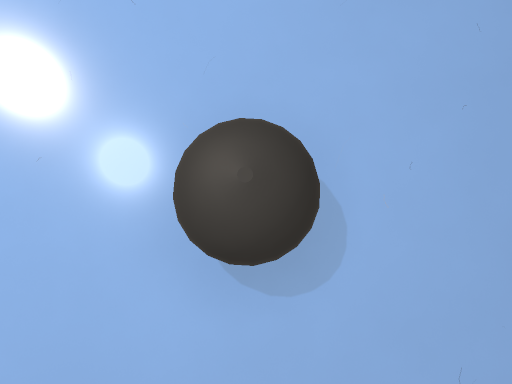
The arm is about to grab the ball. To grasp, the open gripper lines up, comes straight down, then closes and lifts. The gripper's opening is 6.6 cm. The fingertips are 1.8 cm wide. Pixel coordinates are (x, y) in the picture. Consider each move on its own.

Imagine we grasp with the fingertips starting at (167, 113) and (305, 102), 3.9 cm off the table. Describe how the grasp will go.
A finger catches its edge, and pushes it aside.

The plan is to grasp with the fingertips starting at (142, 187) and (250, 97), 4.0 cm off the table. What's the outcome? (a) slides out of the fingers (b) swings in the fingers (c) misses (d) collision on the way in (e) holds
a
